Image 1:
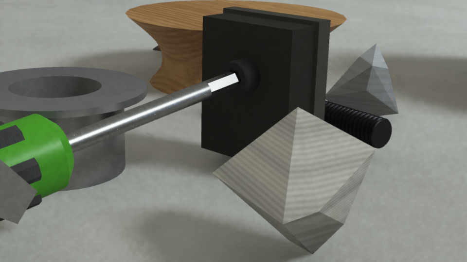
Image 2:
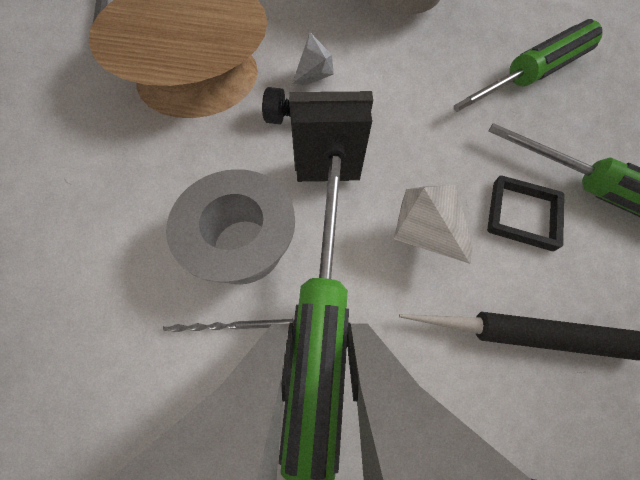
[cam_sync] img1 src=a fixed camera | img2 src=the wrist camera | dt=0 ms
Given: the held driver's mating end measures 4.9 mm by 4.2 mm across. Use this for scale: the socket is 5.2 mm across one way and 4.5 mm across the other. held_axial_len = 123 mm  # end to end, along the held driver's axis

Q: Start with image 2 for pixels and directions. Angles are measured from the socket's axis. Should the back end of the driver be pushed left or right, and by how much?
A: Right, 8°

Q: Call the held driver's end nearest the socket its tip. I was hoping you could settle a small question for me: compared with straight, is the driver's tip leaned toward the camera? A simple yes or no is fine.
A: Yes
